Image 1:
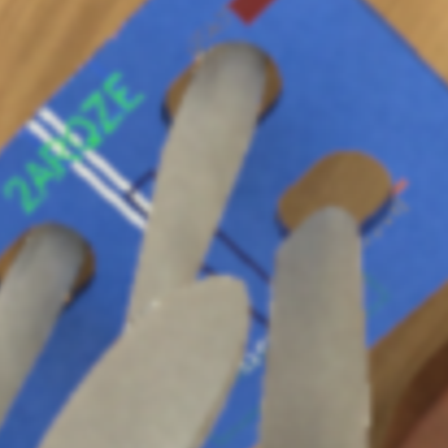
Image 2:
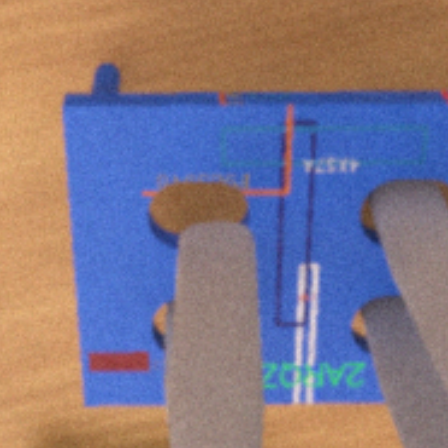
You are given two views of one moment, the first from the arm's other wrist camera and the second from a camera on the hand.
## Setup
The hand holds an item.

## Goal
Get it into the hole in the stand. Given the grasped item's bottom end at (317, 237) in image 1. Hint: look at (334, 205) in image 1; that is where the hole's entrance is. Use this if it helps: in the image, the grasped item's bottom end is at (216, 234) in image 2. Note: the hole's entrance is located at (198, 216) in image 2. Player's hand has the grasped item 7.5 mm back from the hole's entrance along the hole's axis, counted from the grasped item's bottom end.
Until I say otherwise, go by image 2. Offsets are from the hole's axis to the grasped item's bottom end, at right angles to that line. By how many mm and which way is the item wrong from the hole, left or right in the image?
2.9 mm right
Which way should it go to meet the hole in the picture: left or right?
Left
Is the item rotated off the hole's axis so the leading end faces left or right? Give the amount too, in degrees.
Right, 1°
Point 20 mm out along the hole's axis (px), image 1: (332, 258)
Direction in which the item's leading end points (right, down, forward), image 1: [0.00, -0.48, 0.88]
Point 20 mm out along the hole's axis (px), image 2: (200, 265)
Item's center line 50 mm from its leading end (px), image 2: (216, 384)
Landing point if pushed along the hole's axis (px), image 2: (215, 216)
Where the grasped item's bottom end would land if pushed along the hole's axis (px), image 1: (318, 218)
